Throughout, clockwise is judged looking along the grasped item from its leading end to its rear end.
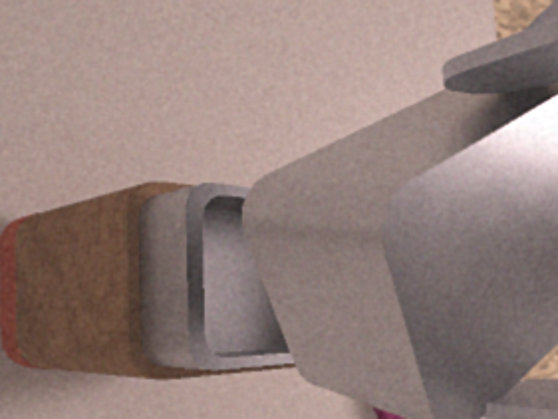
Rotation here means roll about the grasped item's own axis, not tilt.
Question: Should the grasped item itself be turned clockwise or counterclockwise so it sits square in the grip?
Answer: Counterclockwise
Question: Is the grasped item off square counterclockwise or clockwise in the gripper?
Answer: Clockwise
